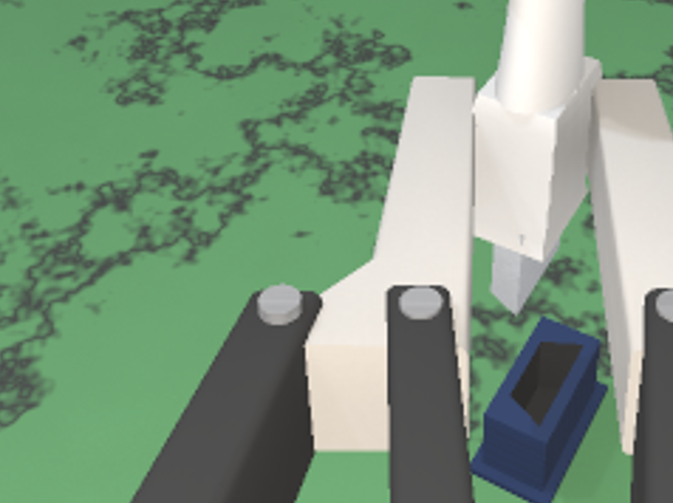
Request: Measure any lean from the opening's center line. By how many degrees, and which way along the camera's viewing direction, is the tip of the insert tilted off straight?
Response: 3.1° toward the camera
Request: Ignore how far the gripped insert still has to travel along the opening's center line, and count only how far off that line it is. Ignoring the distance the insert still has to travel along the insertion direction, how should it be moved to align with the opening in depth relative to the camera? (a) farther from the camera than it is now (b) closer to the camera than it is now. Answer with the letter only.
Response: a
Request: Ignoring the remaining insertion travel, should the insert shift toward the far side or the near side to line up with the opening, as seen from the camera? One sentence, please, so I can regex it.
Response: It should shift toward the far side.
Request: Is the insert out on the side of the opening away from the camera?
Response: No
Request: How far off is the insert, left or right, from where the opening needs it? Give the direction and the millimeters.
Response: 5 mm left
